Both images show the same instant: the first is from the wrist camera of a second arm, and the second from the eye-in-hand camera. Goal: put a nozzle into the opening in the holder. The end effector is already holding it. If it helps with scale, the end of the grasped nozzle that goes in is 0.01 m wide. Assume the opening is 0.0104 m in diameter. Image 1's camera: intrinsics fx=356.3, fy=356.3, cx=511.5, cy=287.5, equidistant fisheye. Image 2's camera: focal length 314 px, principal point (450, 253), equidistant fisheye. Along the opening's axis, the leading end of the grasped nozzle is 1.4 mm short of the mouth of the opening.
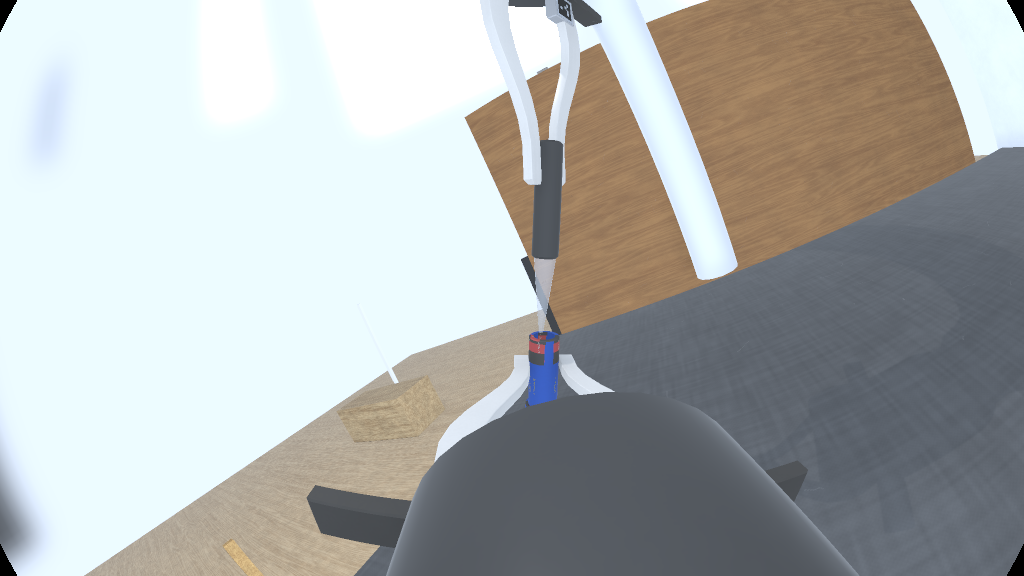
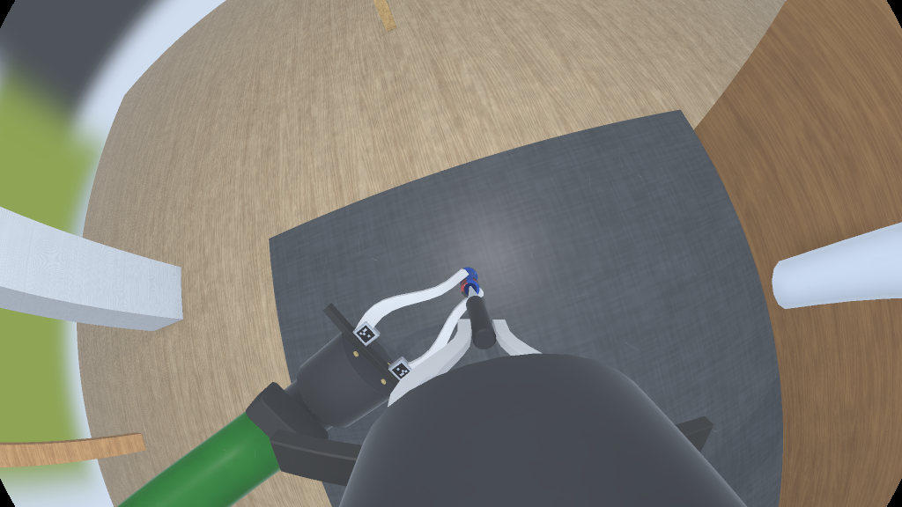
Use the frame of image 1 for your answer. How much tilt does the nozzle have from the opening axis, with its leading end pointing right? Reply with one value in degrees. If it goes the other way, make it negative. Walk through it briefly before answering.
Leading end at (540, 332)
50 mm back along its center line: (546, 225)
If it were straight, that would be at (541, 225)
The difference has a component of 4.7 px right
At about 2.24 px/mm, that's 4.7 / 2.24 = 2.1 mm
Its tail end leans asin(2.1 / 50) = 2° that way, so its leading end points left
Answer: -2
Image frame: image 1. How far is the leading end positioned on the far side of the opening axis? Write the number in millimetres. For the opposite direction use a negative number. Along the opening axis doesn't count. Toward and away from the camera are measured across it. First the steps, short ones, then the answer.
Image 1: leading end at (540, 332), opening at (544, 335)
Image 2: leading end at (470, 287), opening at (470, 289)
Let g be the gap along the axis, d the offset away from image 1's camera, and s the offset to the right in image 1
s ≈ -1.7 mm
In image 1 it looks 1.7 mm out along the axis: 0.94 g + 0.35 d = 1.7
In image 2 it looks 0.4 mm across the axis (right is positive): 0.93 d + 0.37 s = 0.4
Solving: g = 1.4 mm, d = 1.1 mm
Answer: 1.1
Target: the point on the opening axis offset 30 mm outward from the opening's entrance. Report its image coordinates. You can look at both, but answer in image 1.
(545, 273)
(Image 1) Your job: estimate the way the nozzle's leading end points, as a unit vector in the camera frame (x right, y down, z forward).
[-0.03, 0.97, 0.22]
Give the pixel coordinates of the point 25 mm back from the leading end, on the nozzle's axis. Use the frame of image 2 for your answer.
(473, 298)
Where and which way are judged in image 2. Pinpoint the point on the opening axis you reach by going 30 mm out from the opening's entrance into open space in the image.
(473, 301)
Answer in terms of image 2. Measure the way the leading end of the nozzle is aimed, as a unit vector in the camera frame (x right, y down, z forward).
[-0.02, -0.20, 0.98]
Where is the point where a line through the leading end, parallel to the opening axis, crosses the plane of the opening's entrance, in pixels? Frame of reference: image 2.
(470, 286)
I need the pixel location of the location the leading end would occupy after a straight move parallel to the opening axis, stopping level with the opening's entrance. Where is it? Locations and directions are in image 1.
(540, 334)
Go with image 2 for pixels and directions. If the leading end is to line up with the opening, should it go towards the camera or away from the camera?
Away
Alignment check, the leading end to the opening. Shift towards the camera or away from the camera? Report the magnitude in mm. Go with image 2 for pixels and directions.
2.0 mm away
